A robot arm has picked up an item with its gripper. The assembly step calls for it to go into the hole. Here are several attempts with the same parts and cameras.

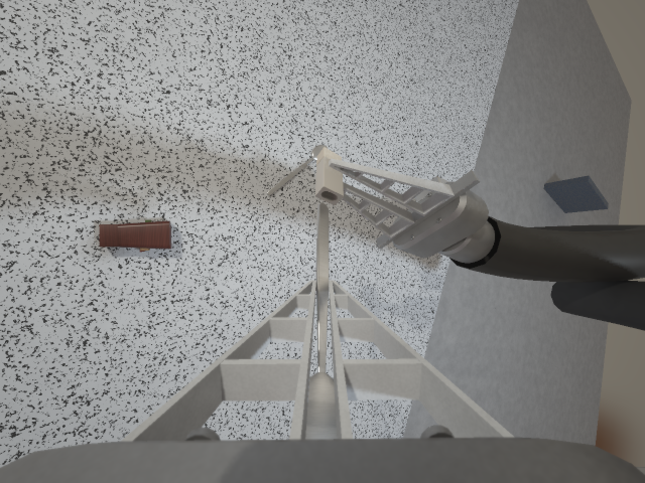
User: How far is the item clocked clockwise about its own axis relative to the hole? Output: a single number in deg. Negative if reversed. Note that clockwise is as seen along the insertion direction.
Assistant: -1

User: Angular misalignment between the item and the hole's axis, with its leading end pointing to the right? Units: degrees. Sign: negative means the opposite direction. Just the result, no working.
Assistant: 0

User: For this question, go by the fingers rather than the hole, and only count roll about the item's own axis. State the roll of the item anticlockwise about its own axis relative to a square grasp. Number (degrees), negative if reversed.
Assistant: -31

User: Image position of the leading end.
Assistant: (323, 204)

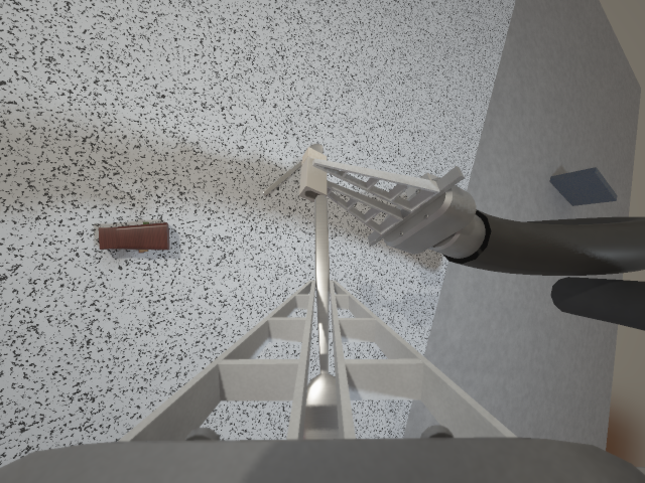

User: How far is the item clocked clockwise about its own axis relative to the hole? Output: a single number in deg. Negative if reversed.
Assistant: -30

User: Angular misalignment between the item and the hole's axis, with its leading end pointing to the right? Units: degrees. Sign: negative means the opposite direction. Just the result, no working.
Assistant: -2

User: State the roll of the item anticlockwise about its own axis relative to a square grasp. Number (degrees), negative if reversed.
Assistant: 0

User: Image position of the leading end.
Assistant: (320, 195)

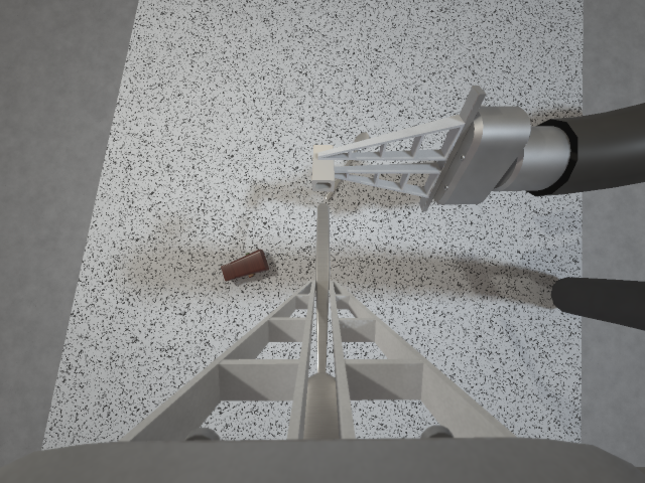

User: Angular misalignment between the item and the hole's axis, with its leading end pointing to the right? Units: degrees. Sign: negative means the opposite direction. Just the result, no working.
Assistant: 0

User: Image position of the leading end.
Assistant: (323, 204)

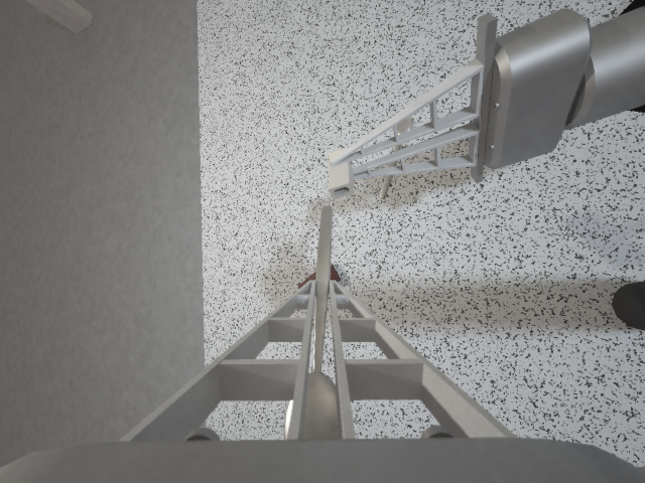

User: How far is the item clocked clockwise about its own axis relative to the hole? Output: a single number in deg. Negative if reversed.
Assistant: +18

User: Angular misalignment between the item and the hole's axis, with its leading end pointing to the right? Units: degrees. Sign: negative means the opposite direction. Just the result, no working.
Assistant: +2

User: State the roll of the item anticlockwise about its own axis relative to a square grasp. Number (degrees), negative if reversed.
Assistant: +6

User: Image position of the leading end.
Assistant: (327, 206)

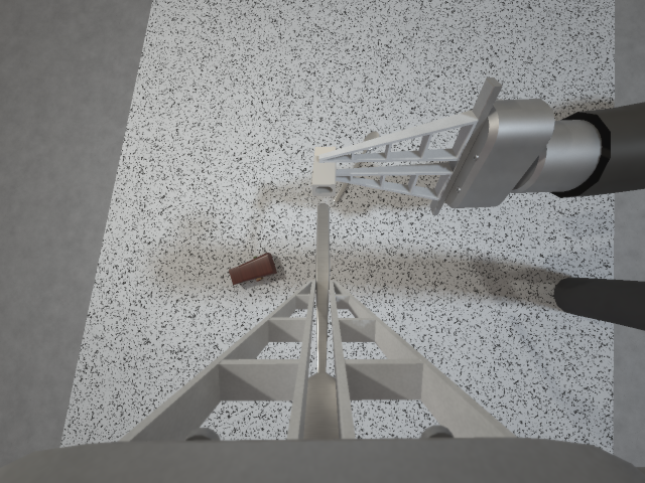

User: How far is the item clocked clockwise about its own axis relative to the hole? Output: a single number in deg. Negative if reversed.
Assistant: +6

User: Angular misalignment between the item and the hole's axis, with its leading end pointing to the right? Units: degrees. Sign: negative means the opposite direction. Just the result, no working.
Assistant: -2

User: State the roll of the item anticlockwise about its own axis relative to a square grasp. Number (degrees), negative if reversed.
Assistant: -4

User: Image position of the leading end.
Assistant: (323, 204)

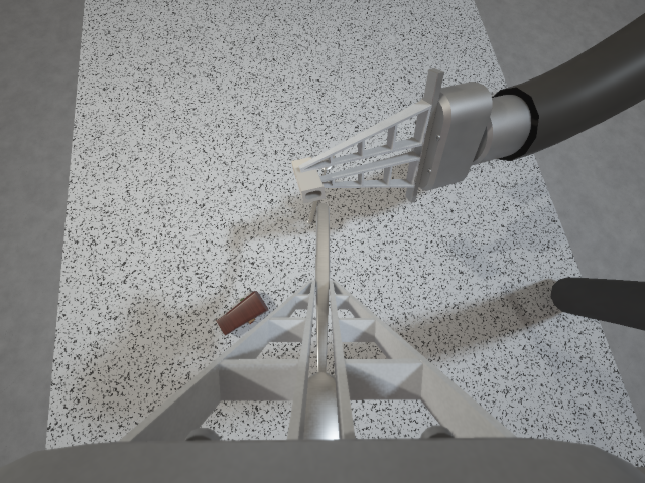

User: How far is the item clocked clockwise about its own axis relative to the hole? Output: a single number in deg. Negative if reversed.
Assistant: +13

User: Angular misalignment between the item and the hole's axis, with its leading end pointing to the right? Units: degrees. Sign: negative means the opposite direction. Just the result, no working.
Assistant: +16

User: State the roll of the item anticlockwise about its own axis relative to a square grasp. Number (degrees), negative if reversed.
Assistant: -8

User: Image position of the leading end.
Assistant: (323, 204)

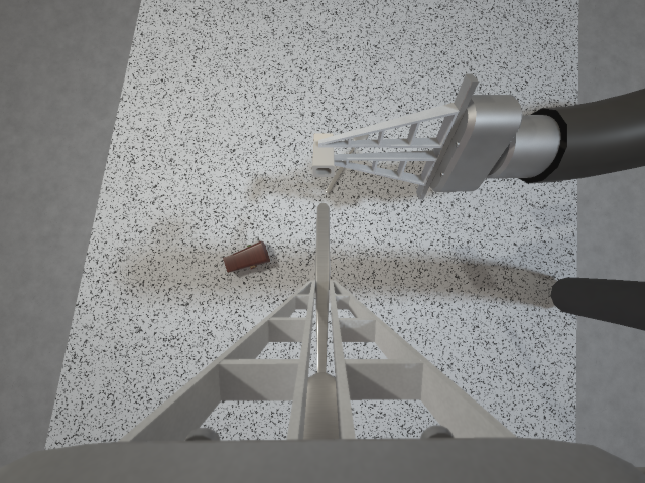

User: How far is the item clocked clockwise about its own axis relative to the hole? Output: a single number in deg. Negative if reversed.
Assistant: 0

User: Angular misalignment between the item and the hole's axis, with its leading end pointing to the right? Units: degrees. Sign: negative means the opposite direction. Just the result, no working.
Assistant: 0

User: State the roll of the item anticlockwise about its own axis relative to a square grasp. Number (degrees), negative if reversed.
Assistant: 0

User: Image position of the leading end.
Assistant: (323, 204)

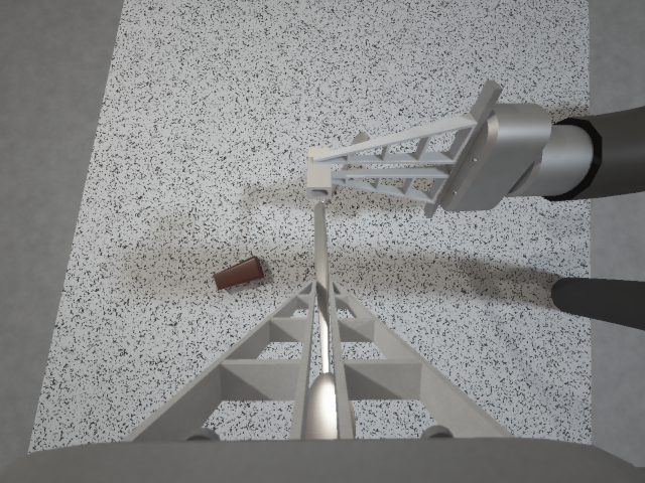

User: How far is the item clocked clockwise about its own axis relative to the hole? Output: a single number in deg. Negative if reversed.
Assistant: -28

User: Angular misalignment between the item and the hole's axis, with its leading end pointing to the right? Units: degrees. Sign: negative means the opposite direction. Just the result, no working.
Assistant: -2

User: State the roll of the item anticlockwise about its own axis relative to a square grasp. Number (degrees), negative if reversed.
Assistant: +28

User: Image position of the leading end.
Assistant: (319, 203)
